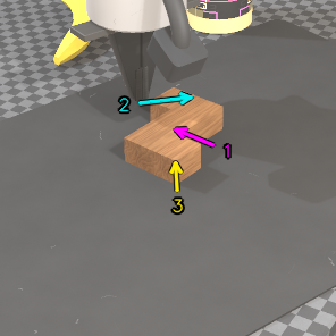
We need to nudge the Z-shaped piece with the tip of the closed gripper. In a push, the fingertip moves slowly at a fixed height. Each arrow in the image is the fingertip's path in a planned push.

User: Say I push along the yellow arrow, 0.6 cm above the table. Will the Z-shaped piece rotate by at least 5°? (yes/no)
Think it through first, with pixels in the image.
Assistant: The push goes from (177, 190) to (175, 163).
In the image, it goes mostly up.
The center of mass is at (174, 133). Projected to the push's height, it's at (174, 138).
The push's line passes through the center of mass.
Pushing up, through the center of mass, slides it with almost no turn.
Answer: no
